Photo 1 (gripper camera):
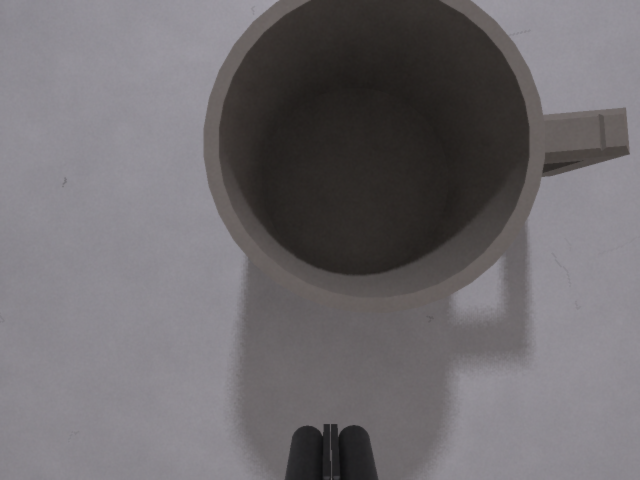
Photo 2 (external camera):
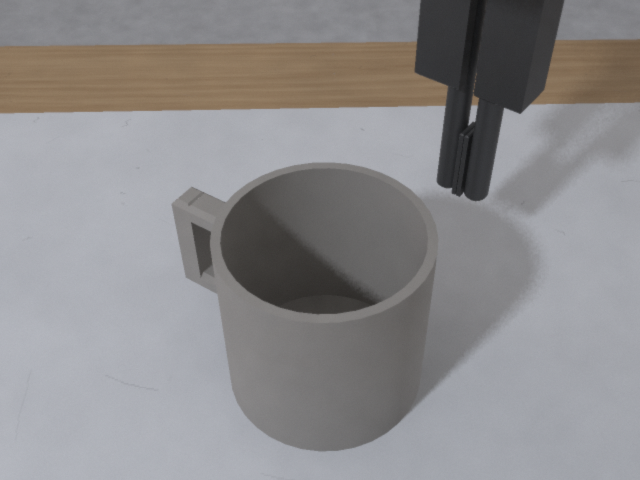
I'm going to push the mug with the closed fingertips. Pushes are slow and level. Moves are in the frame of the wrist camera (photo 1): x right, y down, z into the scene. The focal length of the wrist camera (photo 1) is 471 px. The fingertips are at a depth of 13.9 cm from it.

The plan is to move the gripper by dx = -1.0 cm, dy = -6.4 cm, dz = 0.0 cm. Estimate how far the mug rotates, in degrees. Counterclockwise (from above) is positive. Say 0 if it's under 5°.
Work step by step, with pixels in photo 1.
The push goes from (330, 441) to (295, 223).
In photo 1, it goes mostly up.
The center of mass is at (378, 168). Projected to the push's height, it's at (383, 162).
The push's line passes left of the center of mass.
Pushing up, left of the center of mass, turns it clockwise.
Answer: -18

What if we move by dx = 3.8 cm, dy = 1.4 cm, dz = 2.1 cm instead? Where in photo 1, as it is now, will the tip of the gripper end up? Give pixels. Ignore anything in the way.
(441, 455)

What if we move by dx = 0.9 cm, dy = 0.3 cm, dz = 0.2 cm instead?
(360, 447)
